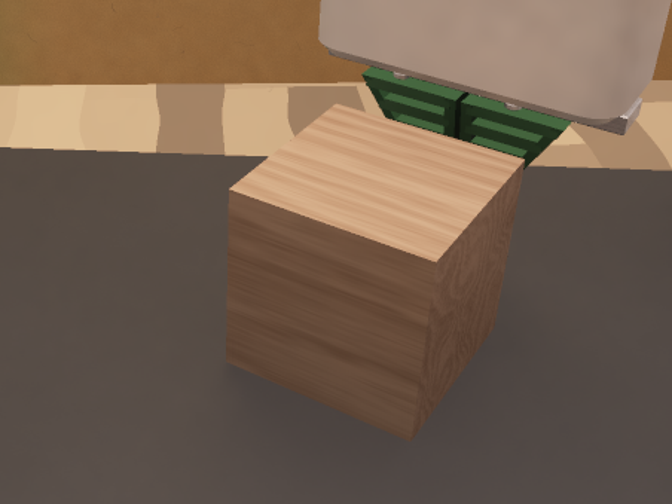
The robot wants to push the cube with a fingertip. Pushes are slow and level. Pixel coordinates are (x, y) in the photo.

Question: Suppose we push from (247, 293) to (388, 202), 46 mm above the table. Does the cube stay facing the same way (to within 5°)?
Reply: Yes.
